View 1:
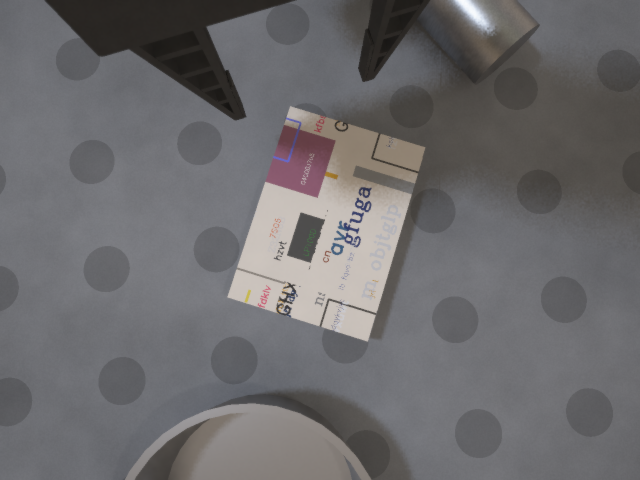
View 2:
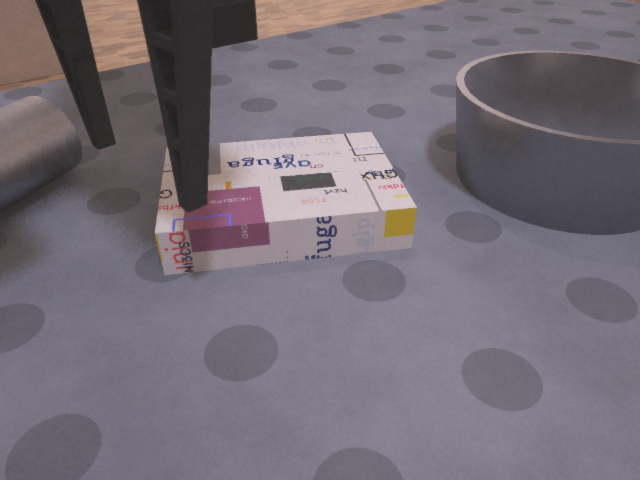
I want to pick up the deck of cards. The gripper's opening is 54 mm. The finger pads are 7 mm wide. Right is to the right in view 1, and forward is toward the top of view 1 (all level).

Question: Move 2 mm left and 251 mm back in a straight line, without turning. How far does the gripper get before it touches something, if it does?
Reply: About 123 mm
